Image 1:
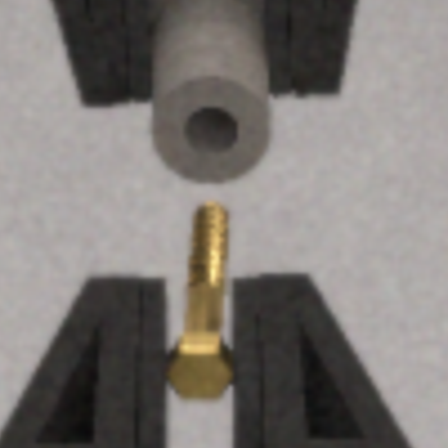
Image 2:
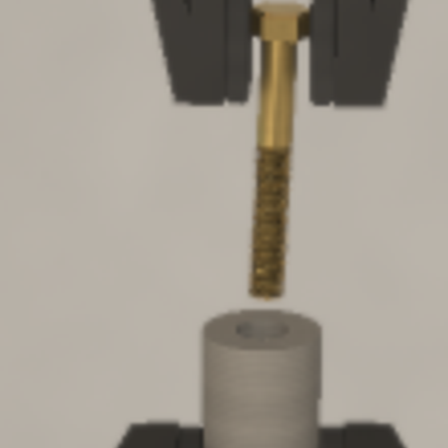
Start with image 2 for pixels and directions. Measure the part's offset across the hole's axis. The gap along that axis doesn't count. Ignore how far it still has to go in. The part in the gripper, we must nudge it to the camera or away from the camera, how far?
To the camera, 7.5 mm.

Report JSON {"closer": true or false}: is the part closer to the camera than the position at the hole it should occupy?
{"closer": false}

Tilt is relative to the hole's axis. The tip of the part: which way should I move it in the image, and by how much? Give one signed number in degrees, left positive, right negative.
-3°
